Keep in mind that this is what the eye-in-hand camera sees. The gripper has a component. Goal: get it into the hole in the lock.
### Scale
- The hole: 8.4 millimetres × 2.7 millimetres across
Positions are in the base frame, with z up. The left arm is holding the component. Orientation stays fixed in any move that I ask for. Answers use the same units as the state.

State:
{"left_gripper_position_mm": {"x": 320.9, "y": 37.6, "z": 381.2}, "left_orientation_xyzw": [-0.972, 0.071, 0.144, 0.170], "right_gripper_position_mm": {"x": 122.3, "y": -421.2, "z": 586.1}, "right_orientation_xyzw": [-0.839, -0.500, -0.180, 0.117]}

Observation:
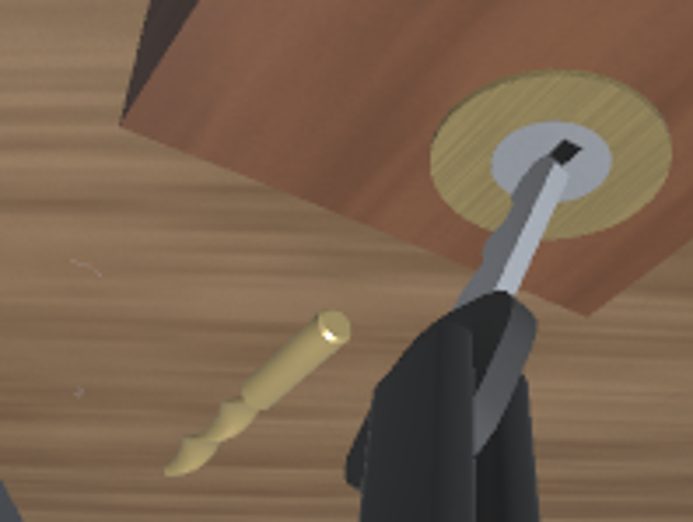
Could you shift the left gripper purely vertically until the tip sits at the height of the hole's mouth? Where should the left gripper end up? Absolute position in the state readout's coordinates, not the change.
{"x": 320.9, "y": 37.6, "z": 380.4}
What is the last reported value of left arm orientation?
[-0.972, 0.071, 0.144, 0.170]
